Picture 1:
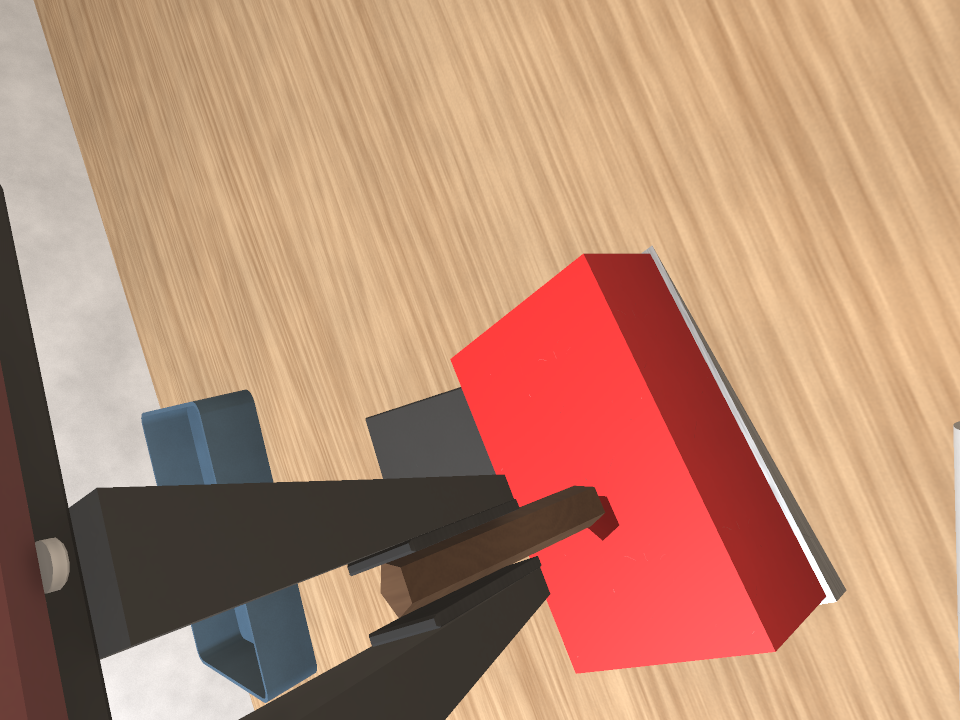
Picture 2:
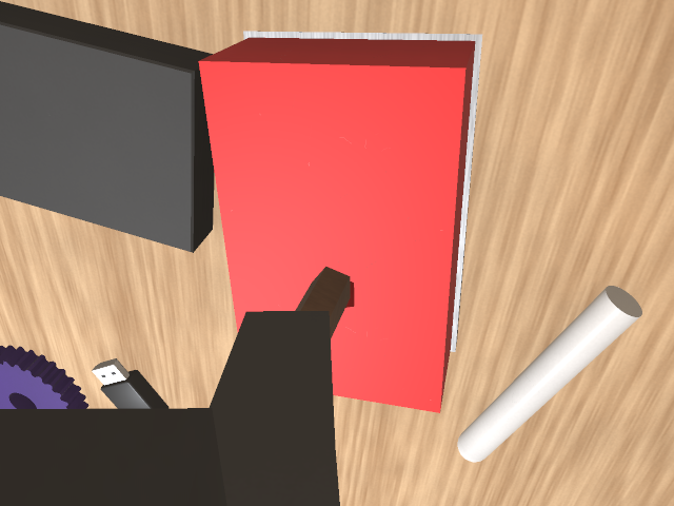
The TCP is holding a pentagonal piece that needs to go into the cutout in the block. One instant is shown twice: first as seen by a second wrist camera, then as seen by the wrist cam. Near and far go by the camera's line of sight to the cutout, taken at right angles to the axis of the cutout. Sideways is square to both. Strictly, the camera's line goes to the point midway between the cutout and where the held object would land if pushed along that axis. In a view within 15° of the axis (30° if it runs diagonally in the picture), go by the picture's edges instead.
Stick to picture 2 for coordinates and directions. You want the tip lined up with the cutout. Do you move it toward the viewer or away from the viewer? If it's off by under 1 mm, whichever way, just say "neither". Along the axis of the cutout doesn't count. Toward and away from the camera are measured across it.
Away

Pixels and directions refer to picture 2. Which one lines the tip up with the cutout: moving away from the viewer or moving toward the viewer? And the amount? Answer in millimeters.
Away, 3.4 mm

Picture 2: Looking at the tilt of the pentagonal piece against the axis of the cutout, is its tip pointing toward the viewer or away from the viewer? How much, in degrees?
Away, 0.1°
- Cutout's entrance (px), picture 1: (598, 515)
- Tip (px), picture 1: (586, 504)
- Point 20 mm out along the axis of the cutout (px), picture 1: (545, 541)
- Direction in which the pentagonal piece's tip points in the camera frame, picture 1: [0.73, -0.11, 0.67]
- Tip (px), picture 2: (332, 284)
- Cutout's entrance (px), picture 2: (335, 292)
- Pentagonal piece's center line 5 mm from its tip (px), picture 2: (327, 295)
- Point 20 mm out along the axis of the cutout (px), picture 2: (312, 338)
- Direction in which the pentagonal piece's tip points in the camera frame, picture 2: [0.27, -0.48, 0.84]
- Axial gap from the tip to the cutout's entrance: 2.2 mm
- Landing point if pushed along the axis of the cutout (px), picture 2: (335, 280)
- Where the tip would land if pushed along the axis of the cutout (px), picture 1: (592, 501)
